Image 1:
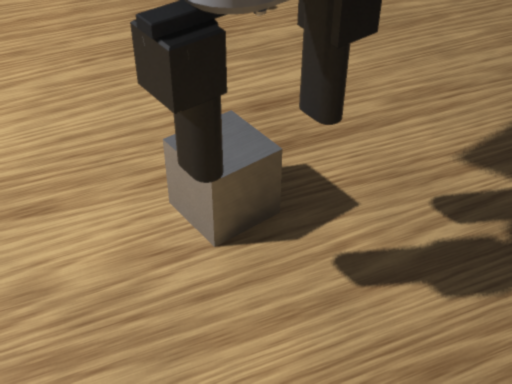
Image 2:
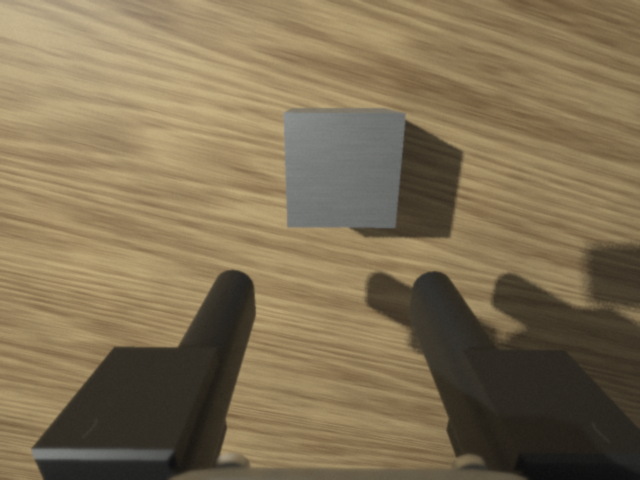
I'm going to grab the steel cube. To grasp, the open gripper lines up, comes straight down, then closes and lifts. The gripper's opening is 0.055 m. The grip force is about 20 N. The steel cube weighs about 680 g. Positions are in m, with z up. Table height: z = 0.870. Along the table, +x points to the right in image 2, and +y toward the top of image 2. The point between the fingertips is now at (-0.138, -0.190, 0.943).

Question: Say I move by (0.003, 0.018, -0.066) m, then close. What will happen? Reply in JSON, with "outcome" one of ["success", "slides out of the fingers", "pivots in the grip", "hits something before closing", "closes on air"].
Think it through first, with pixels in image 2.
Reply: Open fingertips: (281, 198) and (390, 199)
Their height above the table: 0.007 m
Way in: clear.
The fingers overlap it by 0.038 m from their tips.
Width at the pads: 0.043 m
Once gripped, the pads press on it head-on.
Weight: about 680 g
Center of mass: (340, 163), 0.019 m horizontally from the middle of where it's gripped
The pads can hold that.
Answer: {"outcome": "success"}
